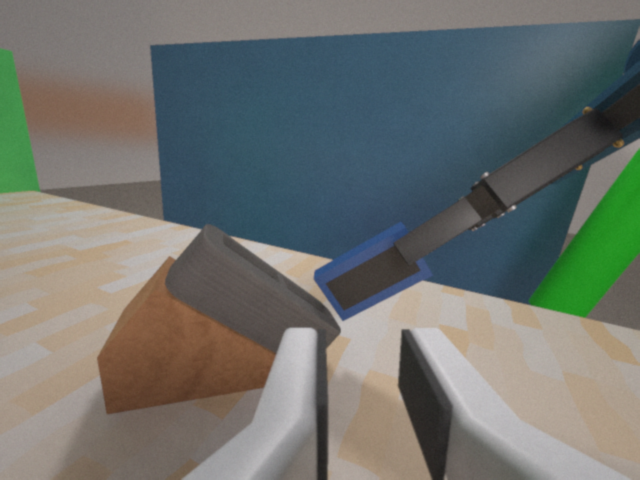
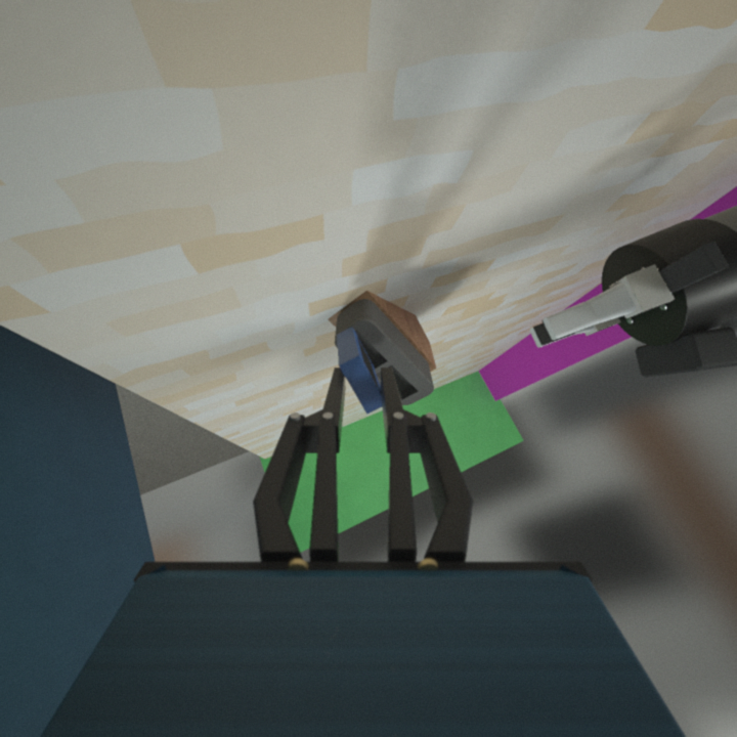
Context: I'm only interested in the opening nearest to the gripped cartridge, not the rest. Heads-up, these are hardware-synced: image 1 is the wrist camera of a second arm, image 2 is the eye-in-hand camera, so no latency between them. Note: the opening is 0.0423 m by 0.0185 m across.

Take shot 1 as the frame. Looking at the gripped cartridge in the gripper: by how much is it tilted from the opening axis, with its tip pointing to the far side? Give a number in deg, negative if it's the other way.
7.7
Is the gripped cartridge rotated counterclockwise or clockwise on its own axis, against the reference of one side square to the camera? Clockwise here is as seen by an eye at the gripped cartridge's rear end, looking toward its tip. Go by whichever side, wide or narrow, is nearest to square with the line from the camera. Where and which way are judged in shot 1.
counterclockwise
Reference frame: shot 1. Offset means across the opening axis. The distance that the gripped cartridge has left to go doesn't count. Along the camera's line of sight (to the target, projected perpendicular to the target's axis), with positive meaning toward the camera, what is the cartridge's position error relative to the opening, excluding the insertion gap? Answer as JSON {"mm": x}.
{"mm": -5.8}
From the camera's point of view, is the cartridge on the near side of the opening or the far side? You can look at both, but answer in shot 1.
The far side.
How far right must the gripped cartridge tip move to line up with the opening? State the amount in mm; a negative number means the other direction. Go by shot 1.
-9.2
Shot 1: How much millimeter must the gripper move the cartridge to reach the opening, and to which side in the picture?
9.2 mm to the left
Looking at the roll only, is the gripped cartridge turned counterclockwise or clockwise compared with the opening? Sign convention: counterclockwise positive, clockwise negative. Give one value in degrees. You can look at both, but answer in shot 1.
-13.6
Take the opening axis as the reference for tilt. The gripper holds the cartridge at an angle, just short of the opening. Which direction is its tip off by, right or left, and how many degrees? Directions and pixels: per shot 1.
Left, 19.0 degrees
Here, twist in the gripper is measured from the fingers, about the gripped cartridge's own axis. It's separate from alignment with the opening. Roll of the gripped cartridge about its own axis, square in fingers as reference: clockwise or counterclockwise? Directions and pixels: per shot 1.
counterclockwise
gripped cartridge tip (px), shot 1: (328, 295)
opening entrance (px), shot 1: (307, 298)
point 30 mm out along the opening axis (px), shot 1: (337, 264)
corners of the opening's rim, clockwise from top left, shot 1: (281, 275), (325, 306), (333, 320), (287, 288)
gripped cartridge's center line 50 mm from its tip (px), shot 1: (393, 260)
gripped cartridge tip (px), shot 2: (355, 350)
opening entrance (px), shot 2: (364, 351)
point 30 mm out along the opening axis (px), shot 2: (364, 376)
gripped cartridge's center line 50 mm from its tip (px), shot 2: (360, 375)
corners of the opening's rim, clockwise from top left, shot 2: (338, 341), (356, 329), (388, 361), (371, 371)
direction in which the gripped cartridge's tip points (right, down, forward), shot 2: [-0.09, -0.37, 0.92]
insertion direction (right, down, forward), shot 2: [0.00, -0.67, 0.75]
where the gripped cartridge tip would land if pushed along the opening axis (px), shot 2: (355, 343)
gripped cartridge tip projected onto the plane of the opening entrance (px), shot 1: (319, 306)
